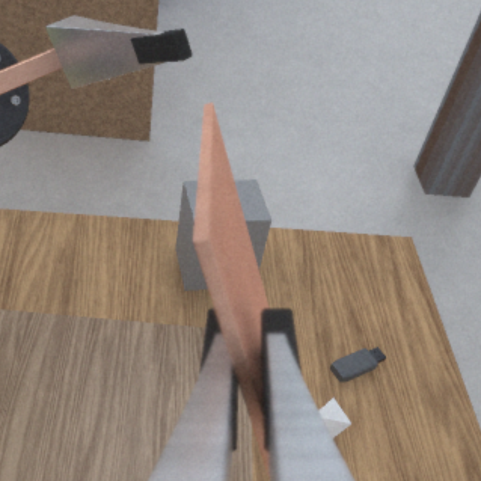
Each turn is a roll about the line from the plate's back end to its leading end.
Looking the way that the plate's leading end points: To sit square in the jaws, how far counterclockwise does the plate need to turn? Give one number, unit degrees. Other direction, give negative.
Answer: -14

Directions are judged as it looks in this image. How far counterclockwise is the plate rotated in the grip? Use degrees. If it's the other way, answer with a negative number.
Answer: 14

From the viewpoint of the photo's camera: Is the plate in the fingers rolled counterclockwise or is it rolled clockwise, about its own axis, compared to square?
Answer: counterclockwise

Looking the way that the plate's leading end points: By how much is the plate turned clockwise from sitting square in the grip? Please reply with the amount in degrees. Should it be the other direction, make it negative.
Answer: -14
